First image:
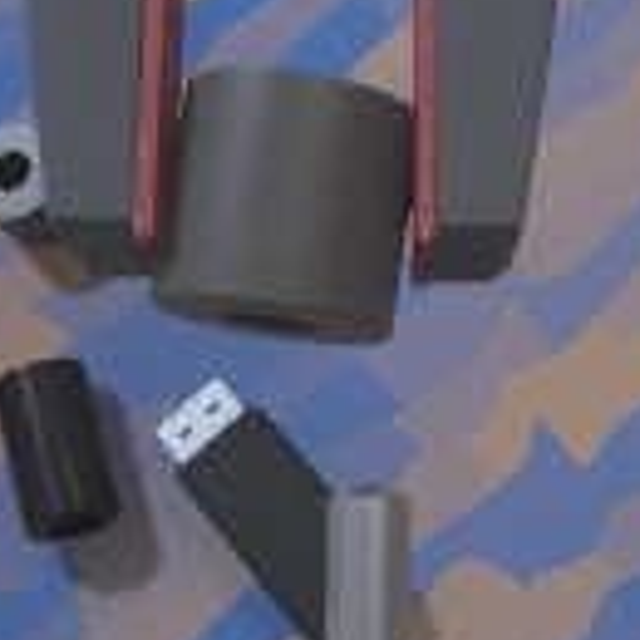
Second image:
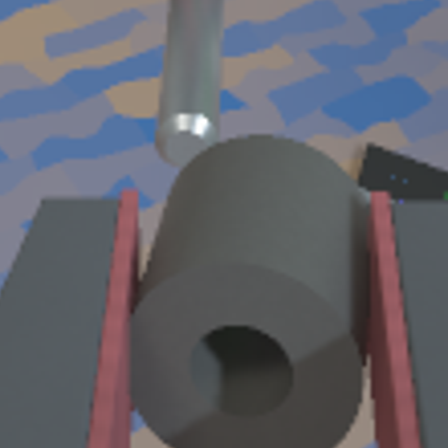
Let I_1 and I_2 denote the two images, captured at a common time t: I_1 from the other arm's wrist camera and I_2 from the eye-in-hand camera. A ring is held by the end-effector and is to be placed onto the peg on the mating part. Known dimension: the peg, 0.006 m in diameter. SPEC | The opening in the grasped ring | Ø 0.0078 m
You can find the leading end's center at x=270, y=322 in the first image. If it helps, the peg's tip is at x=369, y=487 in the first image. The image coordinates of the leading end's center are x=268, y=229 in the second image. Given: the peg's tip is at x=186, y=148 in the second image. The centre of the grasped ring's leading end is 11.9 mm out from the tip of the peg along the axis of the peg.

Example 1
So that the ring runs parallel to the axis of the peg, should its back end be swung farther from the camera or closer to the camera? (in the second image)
farther

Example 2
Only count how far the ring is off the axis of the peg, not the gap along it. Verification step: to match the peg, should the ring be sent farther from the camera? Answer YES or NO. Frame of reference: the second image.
YES

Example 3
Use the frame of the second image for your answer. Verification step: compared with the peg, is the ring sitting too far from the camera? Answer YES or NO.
NO

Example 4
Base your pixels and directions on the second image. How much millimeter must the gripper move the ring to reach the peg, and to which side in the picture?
7.6 mm to the left

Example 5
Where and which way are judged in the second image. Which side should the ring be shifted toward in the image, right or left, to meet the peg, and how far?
Left, 7.6 mm

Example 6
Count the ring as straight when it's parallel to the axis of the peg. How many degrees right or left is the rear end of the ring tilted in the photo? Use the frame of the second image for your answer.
8° left.
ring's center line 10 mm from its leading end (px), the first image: x=290, y=192
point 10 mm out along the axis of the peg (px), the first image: x=371, y=352
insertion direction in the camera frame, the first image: [-0.01, 0.96, -0.29]
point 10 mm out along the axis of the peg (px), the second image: x=181, y=222
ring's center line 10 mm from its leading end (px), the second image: x=253, y=308
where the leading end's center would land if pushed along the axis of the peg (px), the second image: x=267, y=140
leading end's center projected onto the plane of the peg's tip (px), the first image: x=265, y=483

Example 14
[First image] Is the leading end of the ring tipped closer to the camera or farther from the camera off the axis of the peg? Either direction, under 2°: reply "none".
farther

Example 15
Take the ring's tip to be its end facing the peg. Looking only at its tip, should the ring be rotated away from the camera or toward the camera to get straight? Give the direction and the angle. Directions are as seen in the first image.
Toward the camera, 5°

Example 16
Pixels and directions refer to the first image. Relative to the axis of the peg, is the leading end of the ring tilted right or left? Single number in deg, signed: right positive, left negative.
-7

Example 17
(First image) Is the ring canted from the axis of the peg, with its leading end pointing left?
yes
